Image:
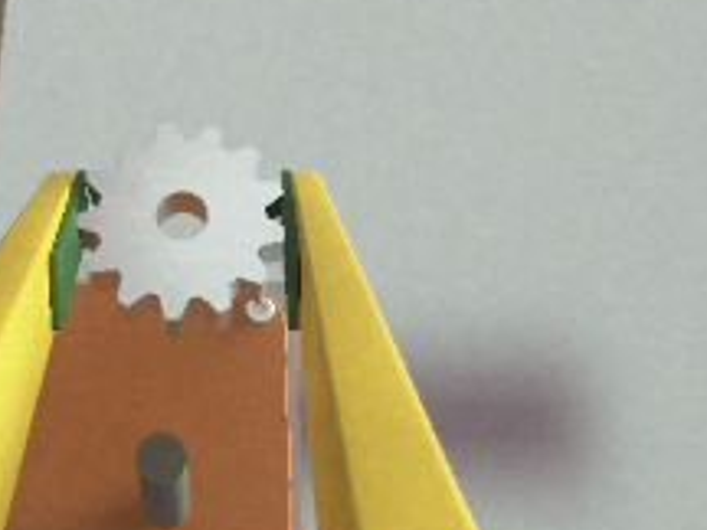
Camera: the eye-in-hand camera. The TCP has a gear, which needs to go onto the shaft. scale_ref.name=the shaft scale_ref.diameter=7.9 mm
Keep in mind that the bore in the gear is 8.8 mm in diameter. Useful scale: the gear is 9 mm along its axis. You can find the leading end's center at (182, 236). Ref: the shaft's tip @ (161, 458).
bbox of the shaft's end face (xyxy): [135, 431, 186, 485]
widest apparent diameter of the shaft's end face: 54 px
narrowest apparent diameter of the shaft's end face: 51 px
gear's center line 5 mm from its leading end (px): (182, 225)
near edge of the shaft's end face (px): (162, 485)
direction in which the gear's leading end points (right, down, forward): [-0.02, 0.56, 0.83]
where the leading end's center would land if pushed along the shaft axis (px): (183, 240)
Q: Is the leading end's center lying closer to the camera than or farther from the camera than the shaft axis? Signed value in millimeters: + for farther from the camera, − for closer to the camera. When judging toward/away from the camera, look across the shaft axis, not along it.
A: 35.3
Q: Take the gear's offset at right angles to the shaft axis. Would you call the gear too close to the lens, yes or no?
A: No
